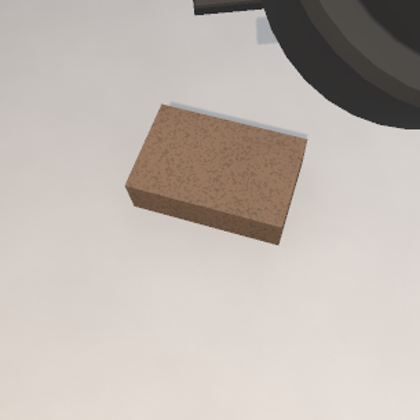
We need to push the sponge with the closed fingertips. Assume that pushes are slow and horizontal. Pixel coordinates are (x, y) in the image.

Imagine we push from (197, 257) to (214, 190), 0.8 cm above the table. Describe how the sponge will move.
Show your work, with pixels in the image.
In the image, it goes mostly up.
The center of mass is at (219, 173).
The push's line passes through the center of mass.
Pushing up, through the center of mass, slides it with almost no turn.
Answer: It slides along with almost no turn.
